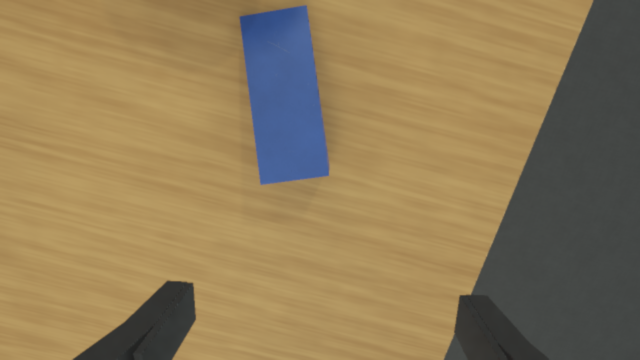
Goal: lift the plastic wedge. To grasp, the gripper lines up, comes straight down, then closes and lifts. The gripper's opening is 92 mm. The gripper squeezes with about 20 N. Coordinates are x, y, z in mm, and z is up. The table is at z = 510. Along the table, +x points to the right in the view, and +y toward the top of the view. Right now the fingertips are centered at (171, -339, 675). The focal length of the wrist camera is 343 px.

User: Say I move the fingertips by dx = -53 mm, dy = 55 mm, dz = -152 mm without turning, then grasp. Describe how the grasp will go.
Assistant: A finger hits the plastic wedge on the way in.

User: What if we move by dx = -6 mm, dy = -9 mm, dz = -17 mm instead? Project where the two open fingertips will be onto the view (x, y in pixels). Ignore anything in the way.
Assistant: (199, 294) and (424, 305)

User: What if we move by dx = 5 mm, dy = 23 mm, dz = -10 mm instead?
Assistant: (212, 228) and (465, 238)

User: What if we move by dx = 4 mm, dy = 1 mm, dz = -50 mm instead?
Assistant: (242, 239) and (429, 246)

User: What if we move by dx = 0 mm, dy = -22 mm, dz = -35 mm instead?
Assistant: (228, 296) and (425, 306)

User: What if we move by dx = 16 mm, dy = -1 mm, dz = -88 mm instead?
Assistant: (278, 215) and (431, 221)
